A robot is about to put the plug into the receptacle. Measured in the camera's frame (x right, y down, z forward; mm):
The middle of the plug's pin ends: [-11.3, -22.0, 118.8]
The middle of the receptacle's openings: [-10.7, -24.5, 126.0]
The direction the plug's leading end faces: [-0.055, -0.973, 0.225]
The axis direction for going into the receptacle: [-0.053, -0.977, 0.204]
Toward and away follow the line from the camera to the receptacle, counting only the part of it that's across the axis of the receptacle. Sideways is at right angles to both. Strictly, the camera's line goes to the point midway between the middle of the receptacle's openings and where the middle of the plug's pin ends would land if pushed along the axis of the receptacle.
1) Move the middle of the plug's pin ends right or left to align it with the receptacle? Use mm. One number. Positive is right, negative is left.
1.3
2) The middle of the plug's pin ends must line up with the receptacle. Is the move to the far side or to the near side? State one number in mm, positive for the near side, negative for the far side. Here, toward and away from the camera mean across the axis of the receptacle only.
-6.5
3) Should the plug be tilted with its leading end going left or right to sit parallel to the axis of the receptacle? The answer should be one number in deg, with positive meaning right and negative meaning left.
0.0
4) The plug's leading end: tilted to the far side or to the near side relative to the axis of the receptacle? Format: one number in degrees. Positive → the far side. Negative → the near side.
1.2
